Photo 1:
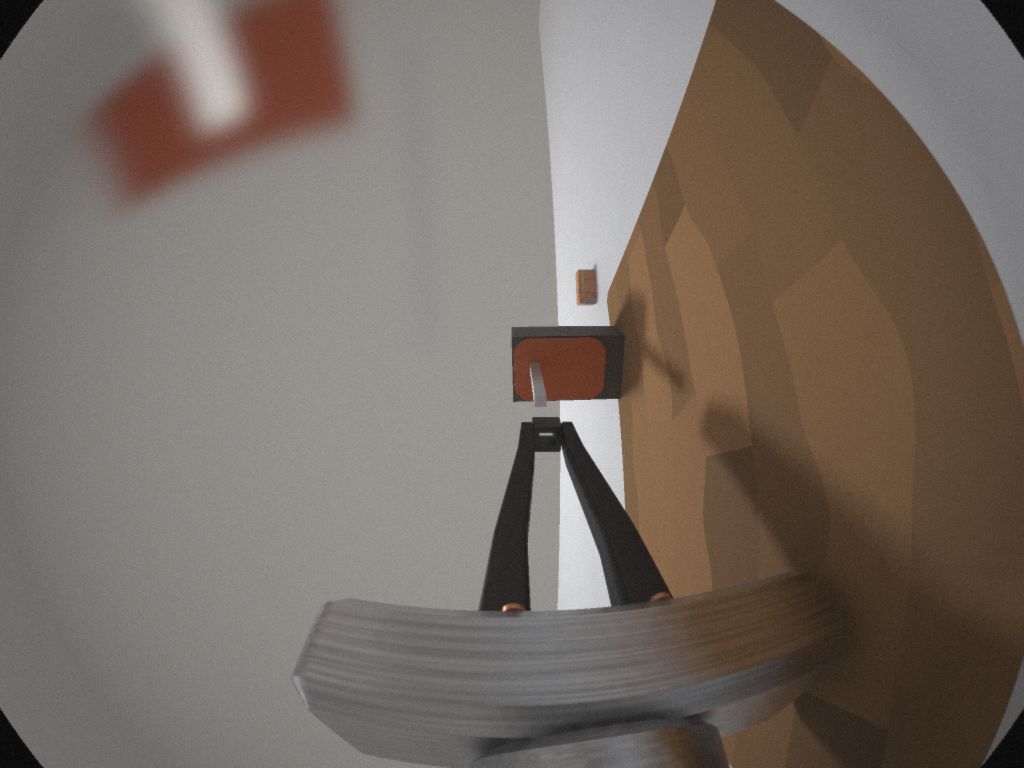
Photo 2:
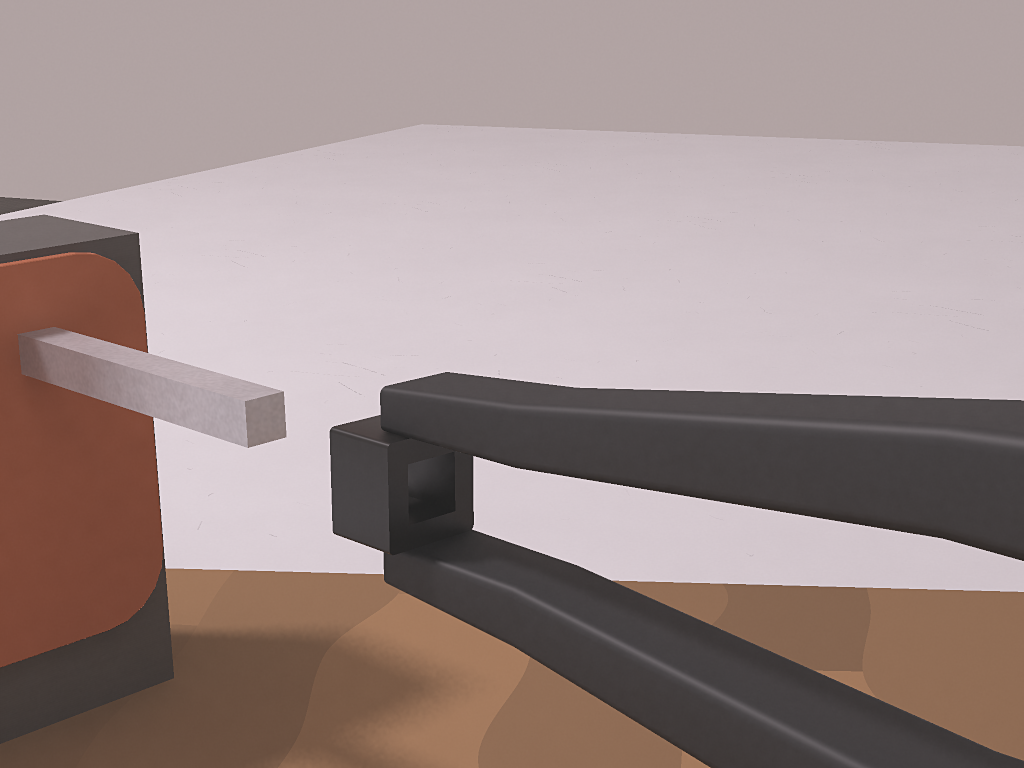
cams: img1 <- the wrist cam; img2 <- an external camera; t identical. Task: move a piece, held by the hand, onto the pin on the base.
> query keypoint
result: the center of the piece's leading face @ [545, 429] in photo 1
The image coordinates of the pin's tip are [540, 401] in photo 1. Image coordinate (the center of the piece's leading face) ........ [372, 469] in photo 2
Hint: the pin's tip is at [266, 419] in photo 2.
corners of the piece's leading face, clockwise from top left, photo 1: [532, 416], [559, 416], [558, 440], [531, 440]
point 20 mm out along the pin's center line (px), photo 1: [543, 417]
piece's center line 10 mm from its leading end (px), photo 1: [547, 438]
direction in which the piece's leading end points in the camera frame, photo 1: [0.00, -0.37, 0.93]
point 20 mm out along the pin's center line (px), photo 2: [357, 447]
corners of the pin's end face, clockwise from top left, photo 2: [244, 401], [283, 391], [286, 437], [247, 448]
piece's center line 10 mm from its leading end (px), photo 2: [425, 486]
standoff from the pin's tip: 2.70 cm
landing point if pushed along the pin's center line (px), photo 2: [246, 429]
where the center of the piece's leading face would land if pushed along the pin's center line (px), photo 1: [541, 407]
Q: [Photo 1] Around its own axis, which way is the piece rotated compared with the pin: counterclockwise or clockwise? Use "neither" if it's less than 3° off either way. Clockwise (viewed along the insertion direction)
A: neither
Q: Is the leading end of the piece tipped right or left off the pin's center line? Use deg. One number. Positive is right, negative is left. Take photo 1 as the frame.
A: 0
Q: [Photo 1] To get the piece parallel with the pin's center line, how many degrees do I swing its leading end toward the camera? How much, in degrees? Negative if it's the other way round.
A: 0
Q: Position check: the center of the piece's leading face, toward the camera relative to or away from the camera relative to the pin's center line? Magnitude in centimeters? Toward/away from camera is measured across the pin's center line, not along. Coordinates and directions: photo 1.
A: 0.35 cm away
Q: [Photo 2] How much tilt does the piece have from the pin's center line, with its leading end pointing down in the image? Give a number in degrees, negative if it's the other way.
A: 0
